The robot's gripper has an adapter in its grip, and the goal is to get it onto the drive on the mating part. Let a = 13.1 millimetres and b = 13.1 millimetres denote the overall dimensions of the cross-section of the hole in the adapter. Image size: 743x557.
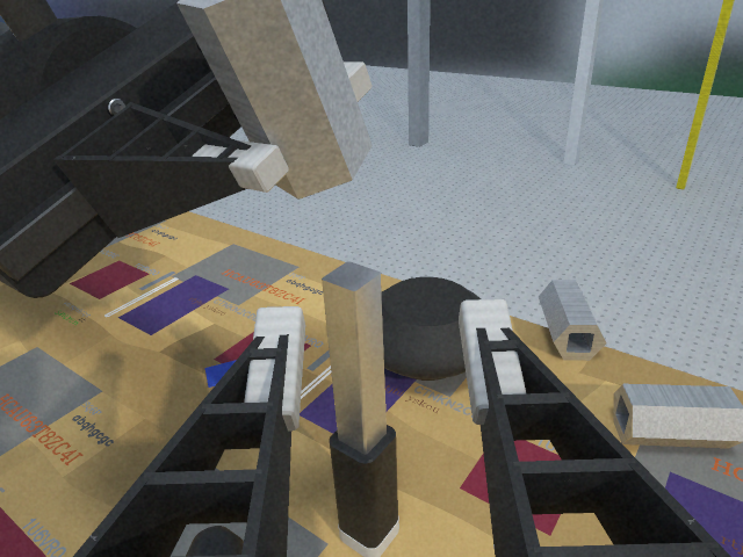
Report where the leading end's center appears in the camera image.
(321, 164)
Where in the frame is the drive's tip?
(351, 275)
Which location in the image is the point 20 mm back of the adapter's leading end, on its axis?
(291, 95)
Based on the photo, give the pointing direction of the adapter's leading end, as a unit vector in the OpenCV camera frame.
[0.30, 0.68, 0.67]
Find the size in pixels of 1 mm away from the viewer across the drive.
1.8
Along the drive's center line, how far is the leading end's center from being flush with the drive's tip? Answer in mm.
34.0 mm
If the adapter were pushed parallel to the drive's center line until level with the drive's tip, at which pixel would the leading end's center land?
(331, 278)
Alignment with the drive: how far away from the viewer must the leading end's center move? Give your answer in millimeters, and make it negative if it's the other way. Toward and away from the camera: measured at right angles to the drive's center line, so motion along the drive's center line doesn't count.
0.5
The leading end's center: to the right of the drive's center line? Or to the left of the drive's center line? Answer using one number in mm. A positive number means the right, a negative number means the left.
-5.6
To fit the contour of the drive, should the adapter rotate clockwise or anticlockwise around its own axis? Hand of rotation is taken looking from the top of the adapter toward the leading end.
Anticlockwise
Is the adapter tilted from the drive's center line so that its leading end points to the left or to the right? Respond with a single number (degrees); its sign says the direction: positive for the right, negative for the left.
16
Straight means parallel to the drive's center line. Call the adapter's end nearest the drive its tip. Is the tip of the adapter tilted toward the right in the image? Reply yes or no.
yes
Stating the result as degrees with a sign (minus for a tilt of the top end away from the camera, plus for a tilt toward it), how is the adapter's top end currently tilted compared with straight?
+13°
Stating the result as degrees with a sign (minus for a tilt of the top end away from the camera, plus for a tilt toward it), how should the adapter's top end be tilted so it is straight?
-13°
